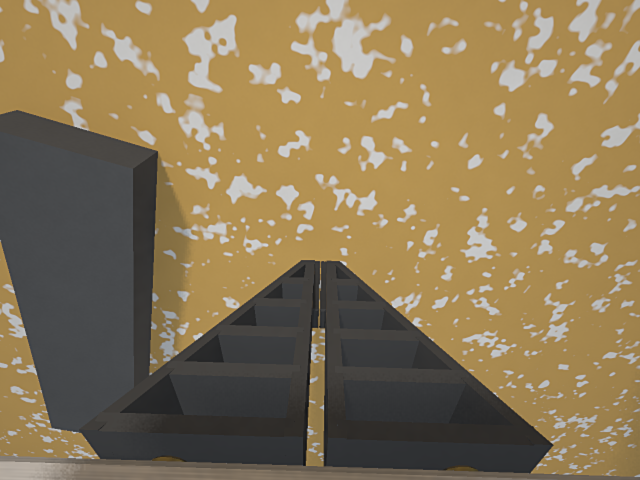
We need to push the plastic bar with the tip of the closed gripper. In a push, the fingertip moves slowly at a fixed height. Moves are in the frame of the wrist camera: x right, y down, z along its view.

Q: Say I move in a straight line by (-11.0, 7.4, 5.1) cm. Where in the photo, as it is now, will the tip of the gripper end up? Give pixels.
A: (77, 423)

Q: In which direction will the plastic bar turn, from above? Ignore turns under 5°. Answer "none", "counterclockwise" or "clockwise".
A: clockwise

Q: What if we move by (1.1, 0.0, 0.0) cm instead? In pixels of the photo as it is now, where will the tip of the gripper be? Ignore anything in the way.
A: (356, 269)

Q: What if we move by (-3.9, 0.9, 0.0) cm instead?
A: (189, 300)
